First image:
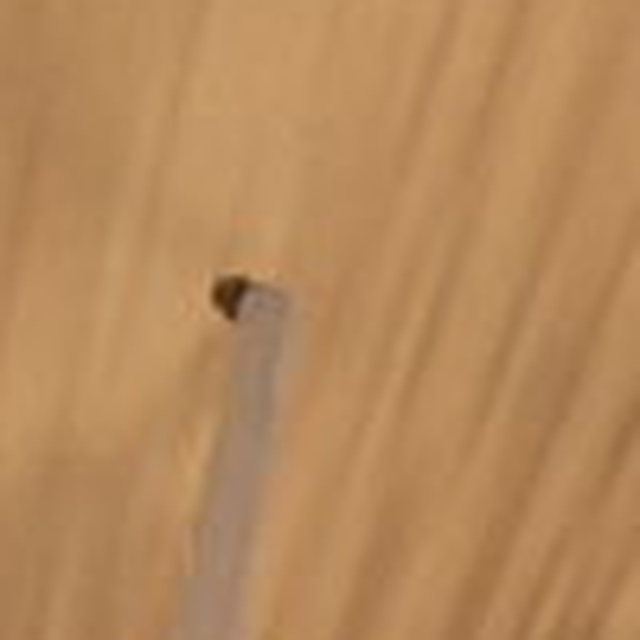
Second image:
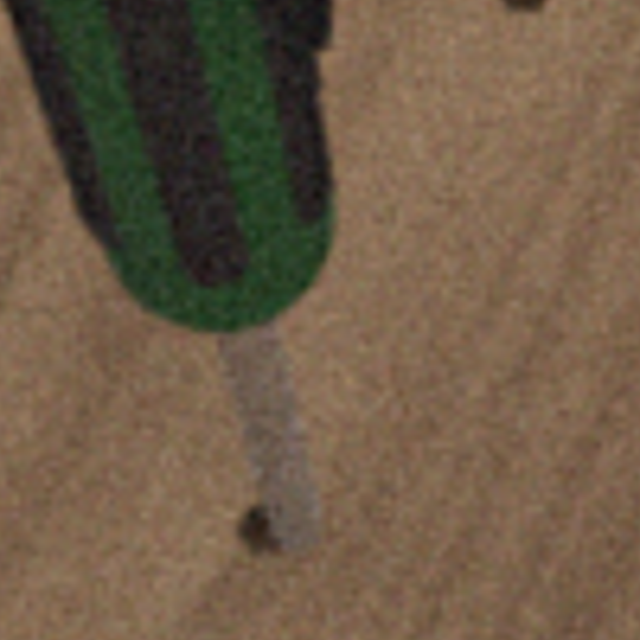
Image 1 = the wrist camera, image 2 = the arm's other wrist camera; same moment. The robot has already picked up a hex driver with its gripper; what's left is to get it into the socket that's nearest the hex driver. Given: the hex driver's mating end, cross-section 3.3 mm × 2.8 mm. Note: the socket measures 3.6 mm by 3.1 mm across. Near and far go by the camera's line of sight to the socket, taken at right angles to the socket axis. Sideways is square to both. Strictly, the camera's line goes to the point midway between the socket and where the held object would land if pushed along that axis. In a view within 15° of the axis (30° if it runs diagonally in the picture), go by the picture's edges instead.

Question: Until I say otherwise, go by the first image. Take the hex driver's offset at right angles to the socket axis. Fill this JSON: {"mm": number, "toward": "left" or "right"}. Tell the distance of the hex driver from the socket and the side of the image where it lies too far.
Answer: {"mm": 1.8, "toward": "right"}
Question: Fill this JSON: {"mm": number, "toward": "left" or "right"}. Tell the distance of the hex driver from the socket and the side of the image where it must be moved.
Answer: {"mm": 1.8, "toward": "left"}
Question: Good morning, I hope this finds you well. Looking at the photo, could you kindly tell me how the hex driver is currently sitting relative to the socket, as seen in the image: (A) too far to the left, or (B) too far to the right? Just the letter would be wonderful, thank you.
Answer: B
